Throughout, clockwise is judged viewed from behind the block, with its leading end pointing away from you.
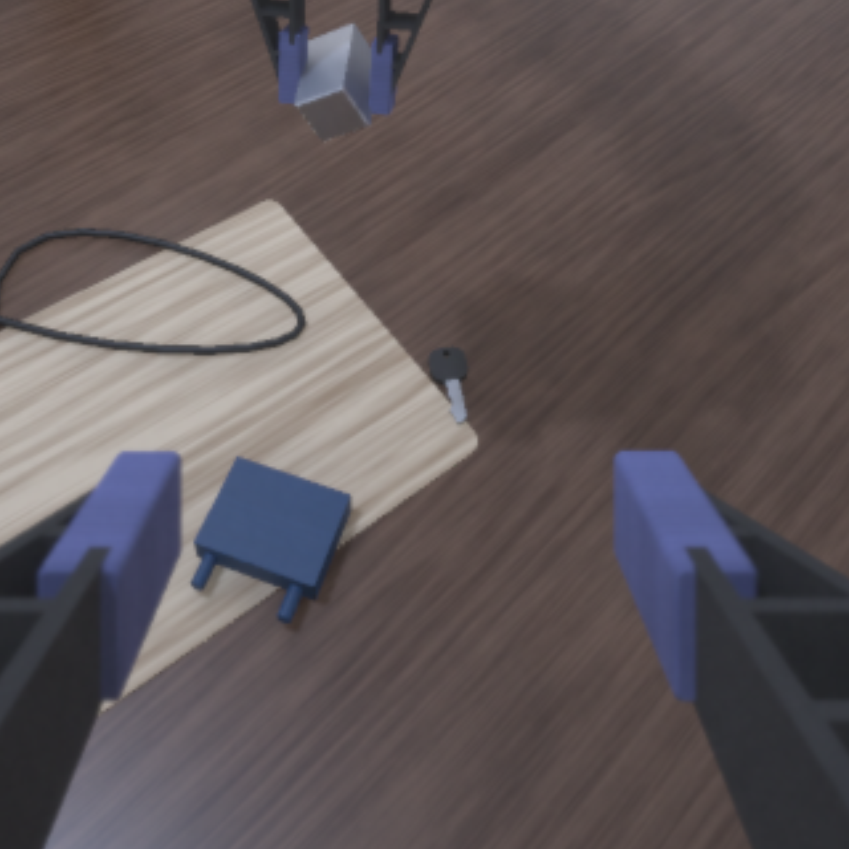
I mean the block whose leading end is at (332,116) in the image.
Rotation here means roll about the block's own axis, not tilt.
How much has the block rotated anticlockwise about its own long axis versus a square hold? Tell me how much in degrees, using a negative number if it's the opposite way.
-27.4

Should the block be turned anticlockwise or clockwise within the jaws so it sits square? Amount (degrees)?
anticlockwise, 27.4 degrees
